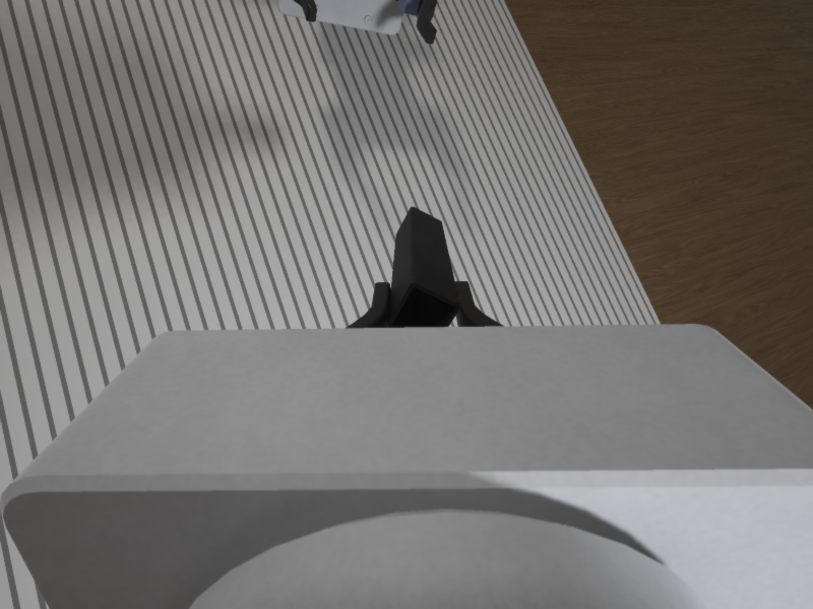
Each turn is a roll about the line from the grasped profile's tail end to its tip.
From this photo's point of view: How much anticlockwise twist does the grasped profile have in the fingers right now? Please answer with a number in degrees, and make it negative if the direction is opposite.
-29
